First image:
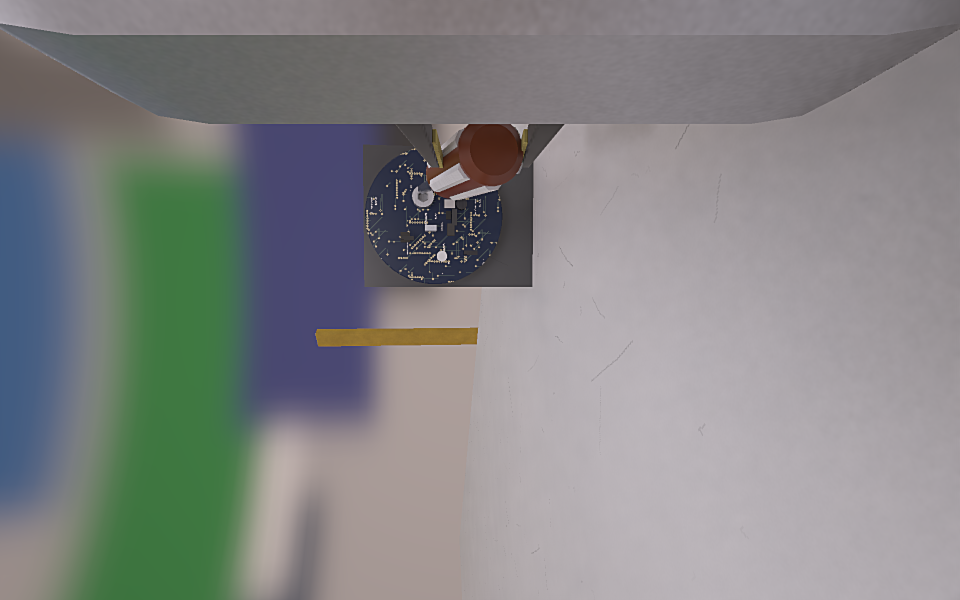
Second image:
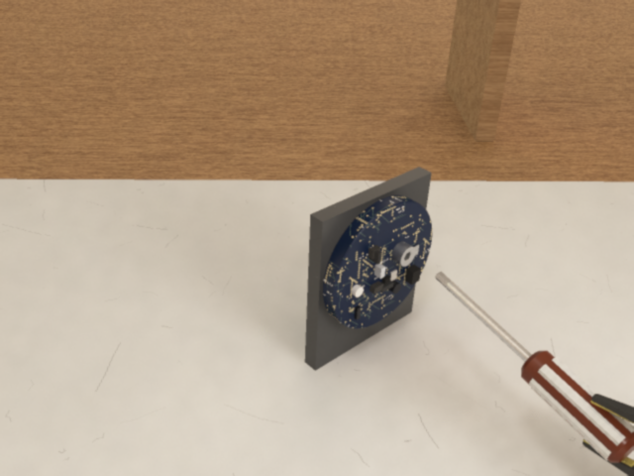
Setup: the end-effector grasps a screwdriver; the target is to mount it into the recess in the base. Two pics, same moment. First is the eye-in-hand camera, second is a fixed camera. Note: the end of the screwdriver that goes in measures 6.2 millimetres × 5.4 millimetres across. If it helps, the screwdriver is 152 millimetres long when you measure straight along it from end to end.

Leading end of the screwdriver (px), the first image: (422, 189)
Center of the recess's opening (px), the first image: (423, 196)
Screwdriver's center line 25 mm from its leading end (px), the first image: (428, 185)
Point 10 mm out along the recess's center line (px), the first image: (422, 193)
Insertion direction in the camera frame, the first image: [-0.10, -0.05, 0.99]
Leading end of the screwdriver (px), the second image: (438, 274)
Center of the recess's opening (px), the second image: (408, 256)
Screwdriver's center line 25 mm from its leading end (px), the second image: (464, 299)
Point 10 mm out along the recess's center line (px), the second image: (419, 263)
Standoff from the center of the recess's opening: 26.2 mm
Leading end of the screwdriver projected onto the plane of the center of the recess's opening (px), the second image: (408, 256)
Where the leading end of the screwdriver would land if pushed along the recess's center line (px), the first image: (423, 196)
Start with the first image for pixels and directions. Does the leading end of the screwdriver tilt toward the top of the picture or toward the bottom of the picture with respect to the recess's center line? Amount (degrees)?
5 degrees up
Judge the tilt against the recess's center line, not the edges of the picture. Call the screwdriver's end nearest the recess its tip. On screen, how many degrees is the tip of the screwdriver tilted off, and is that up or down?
5°, up
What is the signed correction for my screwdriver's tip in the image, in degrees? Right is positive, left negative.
10°
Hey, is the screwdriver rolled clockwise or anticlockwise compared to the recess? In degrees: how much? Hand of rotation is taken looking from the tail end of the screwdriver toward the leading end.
0 degrees
